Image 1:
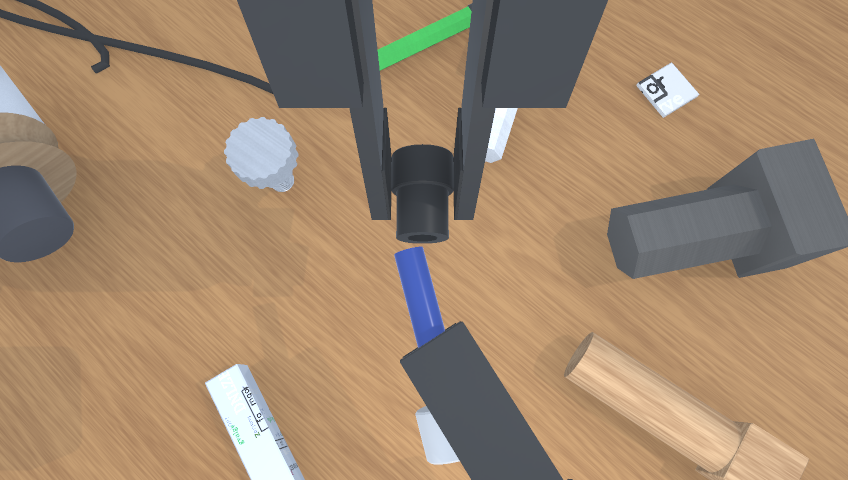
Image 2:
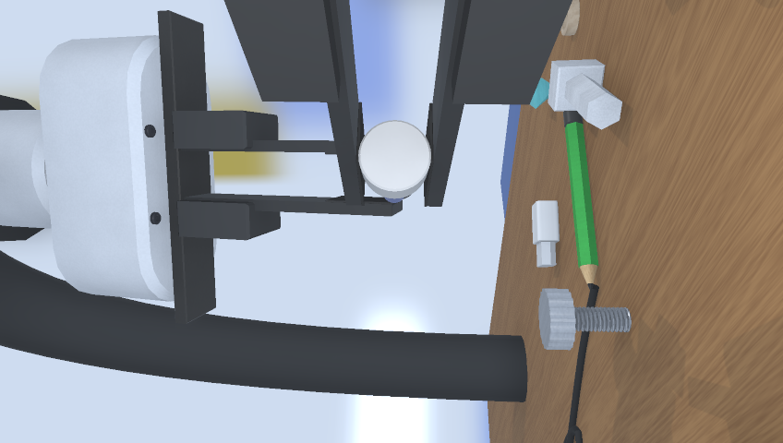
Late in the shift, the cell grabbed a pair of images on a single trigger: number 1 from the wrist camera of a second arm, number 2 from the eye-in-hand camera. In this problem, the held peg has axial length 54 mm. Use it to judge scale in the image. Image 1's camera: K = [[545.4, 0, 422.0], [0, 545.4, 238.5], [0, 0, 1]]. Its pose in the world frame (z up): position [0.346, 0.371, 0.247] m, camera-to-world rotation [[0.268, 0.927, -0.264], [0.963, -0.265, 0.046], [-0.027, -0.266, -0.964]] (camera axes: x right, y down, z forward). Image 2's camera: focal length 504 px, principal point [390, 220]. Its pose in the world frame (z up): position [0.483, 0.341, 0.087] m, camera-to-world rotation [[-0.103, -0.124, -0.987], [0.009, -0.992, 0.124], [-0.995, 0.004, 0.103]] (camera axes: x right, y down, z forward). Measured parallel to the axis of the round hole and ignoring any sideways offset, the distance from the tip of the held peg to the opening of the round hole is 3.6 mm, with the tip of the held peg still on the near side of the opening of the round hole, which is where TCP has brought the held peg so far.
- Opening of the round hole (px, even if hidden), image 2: [395, 180]
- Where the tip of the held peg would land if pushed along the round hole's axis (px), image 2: [394, 190]
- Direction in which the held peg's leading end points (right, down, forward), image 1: [-0.26, -0.95, 0.17]
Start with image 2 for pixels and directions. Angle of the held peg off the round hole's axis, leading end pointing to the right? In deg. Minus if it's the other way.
-3
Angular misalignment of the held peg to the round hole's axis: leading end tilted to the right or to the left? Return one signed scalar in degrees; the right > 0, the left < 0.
-3
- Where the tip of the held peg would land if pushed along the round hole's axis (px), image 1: [408, 238]
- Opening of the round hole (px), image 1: [422, 238]
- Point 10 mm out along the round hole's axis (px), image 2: [393, 182]
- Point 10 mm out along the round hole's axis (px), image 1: [422, 274]
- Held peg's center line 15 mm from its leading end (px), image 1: [422, 304]
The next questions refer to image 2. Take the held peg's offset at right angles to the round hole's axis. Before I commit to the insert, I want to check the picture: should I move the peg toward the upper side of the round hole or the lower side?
Move it toward the upper side in the picture.
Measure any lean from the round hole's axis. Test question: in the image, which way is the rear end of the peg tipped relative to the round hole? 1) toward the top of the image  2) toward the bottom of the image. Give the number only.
1
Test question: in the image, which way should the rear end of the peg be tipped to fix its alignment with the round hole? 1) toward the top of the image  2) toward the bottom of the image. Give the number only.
2
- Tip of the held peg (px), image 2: [394, 191]
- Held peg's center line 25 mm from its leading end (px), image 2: [394, 177]
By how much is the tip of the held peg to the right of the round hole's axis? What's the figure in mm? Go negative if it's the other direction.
0
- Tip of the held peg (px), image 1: [408, 251]
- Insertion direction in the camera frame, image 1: [0.00, -0.98, 0.22]
